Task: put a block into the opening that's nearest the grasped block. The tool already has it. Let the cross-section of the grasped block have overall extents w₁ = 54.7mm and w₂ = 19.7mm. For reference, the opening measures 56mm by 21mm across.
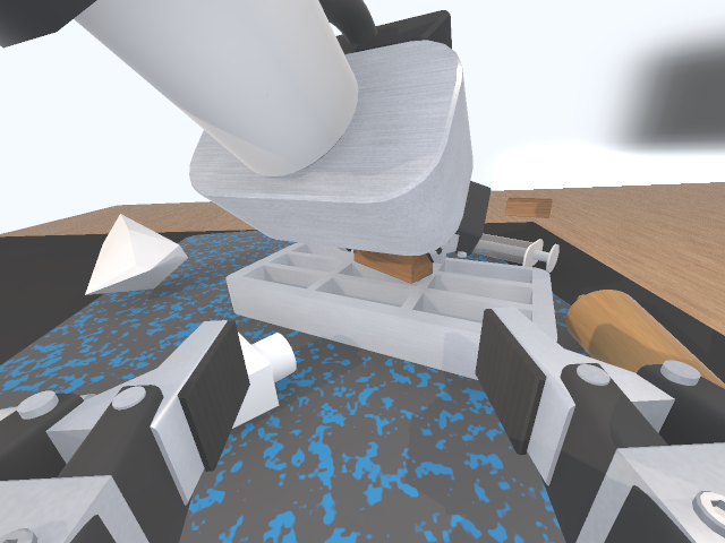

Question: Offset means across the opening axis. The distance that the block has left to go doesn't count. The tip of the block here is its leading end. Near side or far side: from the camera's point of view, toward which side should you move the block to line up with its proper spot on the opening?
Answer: Near side
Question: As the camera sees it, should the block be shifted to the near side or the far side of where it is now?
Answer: the near side
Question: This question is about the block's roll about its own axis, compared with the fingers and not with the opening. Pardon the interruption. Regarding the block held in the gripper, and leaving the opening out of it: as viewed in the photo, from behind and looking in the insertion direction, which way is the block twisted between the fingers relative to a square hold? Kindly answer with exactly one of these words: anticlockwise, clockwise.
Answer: clockwise
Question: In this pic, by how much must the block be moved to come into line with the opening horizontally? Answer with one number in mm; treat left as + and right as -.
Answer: +7 mm
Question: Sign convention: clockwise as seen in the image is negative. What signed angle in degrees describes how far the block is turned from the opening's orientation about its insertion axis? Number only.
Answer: -23.0
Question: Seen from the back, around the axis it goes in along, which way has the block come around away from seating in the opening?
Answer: Clockwise
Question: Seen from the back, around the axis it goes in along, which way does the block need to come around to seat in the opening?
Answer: Counterclockwise
